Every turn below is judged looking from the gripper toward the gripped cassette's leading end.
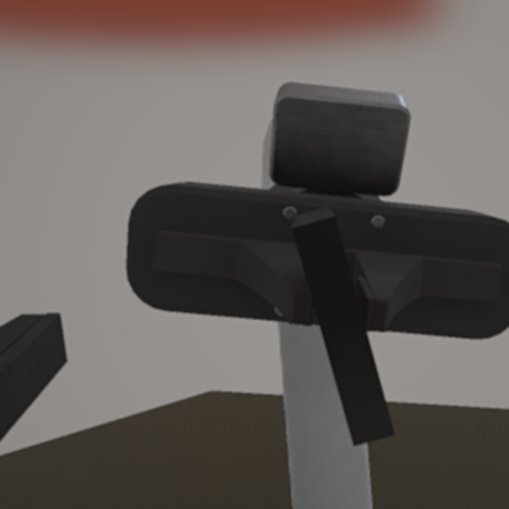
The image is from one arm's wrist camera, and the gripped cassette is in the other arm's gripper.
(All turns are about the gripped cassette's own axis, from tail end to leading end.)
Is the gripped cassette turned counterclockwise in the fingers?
no
